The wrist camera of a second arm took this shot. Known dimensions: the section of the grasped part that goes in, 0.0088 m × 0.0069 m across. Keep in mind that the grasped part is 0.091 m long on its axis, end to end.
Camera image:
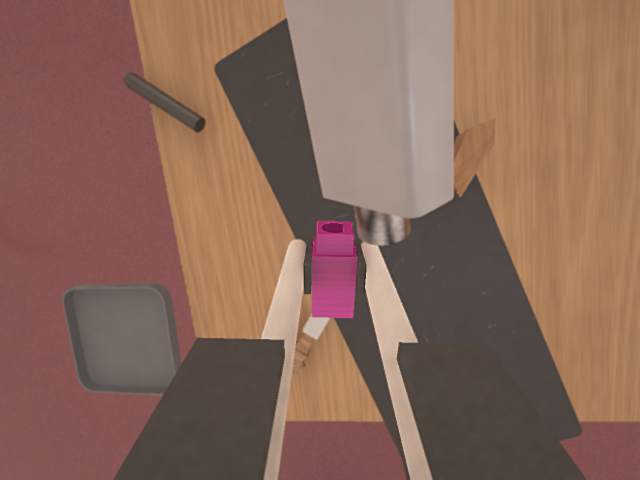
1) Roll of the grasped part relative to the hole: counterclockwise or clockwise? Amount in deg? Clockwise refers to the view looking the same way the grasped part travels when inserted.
counterclockwise, 36°
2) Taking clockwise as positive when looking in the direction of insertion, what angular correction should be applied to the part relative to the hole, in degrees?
36°
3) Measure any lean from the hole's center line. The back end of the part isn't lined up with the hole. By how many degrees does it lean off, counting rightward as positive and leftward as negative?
-12°
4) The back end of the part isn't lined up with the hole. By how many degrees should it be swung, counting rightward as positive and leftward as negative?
+12°
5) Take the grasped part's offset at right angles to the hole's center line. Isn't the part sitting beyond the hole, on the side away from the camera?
No
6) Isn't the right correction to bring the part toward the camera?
No
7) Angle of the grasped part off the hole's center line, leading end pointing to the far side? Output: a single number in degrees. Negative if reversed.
2
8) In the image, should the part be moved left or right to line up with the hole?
Left
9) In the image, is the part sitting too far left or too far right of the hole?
Right
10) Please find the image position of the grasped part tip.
(384, 233)
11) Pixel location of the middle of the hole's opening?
(334, 227)
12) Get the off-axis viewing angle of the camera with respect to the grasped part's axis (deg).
64°
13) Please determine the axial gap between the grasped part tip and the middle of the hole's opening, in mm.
20.3 mm
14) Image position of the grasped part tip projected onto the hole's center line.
(336, 170)
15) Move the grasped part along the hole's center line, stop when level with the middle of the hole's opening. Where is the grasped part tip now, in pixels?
(373, 326)
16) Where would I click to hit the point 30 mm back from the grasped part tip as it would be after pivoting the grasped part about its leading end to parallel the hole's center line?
(408, 17)
